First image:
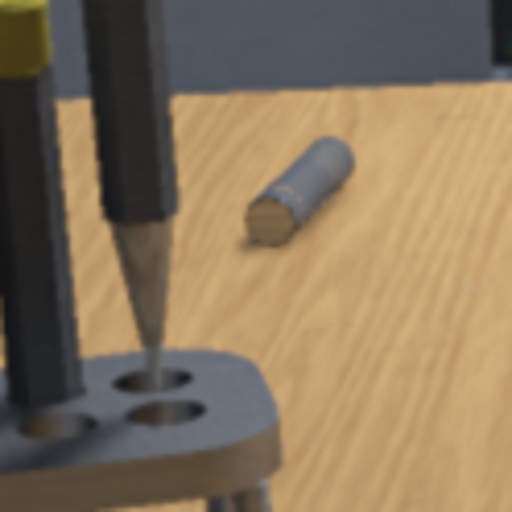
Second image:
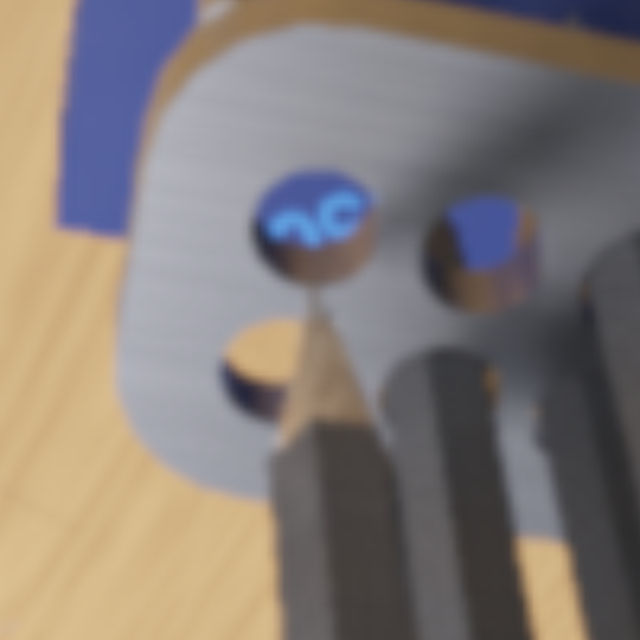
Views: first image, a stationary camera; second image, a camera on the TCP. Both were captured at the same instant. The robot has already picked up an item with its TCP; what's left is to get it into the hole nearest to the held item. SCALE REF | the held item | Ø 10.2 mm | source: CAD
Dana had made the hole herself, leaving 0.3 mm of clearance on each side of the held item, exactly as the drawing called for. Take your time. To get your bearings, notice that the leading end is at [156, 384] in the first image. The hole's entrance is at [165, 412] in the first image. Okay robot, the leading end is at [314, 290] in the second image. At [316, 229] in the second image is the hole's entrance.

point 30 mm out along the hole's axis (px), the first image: [145, 187]
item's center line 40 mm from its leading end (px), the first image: [129, 83]
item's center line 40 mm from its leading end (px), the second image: [349, 627]
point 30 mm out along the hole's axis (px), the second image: [342, 466]
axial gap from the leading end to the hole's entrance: 2.7 mm
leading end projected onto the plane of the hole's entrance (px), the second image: [312, 271]
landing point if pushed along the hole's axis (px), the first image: [158, 404]

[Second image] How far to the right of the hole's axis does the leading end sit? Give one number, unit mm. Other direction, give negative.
-0.7

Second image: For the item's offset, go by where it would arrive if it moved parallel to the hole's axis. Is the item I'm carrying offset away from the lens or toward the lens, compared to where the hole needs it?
It's offset away from the lens.

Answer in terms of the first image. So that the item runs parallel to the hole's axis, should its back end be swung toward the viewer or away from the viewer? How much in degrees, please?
0°

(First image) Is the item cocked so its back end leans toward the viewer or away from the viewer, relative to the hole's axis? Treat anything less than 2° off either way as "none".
none

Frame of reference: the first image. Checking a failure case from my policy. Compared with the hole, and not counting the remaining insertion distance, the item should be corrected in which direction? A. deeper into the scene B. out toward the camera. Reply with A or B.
B
